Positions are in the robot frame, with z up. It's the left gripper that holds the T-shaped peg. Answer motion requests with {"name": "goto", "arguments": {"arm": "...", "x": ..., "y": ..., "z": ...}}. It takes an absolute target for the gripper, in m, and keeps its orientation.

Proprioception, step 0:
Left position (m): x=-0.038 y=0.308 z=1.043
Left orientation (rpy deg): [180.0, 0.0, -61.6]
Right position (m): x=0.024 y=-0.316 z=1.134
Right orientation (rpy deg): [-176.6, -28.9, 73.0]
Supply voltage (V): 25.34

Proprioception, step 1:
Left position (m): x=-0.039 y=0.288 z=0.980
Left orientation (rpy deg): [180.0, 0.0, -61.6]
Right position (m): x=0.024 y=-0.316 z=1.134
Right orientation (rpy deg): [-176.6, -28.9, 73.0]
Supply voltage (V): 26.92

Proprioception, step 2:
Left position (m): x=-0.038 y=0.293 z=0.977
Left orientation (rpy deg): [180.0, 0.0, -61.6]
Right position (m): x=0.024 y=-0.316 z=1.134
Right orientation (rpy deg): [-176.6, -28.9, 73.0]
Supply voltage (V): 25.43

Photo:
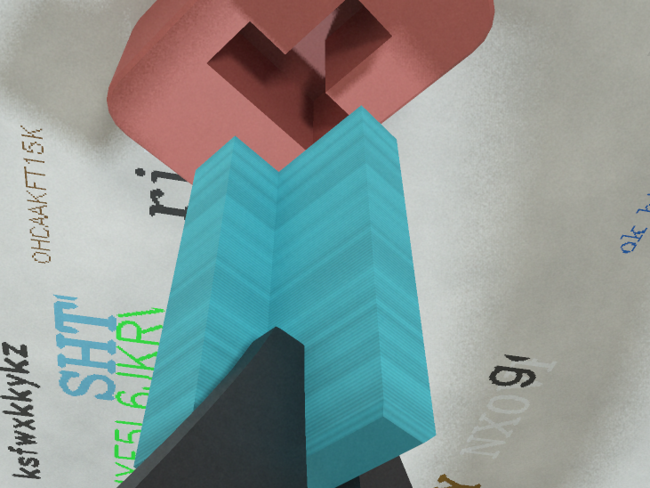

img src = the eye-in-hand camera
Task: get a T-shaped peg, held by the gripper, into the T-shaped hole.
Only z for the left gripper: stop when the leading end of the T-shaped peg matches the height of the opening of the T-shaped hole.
{"name": "goto", "arguments": {"arm": "left", "x": -0.038, "y": 0.293, "z": 0.934}}

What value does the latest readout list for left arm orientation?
[180.0, 0.0, -61.6]

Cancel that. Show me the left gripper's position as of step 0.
x=-0.038 y=0.308 z=1.043
